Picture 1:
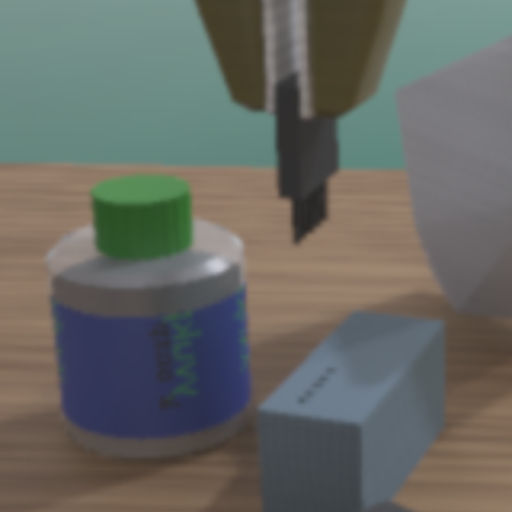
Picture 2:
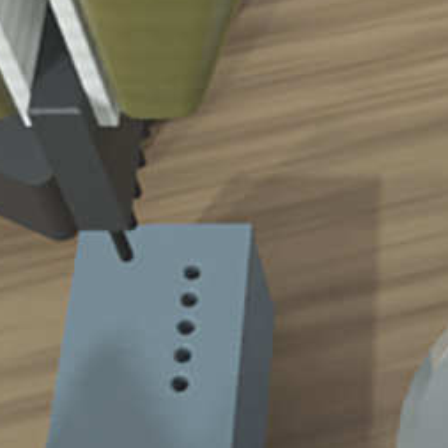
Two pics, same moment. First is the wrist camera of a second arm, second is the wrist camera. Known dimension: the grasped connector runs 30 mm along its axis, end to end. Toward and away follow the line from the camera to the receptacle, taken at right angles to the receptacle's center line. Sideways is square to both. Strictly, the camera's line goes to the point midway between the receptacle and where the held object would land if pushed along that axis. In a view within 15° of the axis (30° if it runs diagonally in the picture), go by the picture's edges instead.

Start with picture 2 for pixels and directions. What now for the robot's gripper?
It's lined up and straight, so slide it straight in.
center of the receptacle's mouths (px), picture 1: (316, 385)
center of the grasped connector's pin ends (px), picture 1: (311, 232)
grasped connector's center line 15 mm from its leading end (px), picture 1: (308, 153)
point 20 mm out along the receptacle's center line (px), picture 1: (312, 288)
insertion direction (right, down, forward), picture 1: [0.00, 0.92, 0.40]
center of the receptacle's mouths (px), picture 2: (186, 325)
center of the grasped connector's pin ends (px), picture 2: (135, 193)
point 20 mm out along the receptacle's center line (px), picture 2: (155, 245)
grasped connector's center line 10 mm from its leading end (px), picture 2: (115, 141)
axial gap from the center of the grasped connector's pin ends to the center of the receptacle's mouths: 3.1 cm
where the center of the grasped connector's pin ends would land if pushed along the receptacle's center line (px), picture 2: (186, 326)
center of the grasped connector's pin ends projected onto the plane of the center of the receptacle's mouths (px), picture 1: (316, 384)
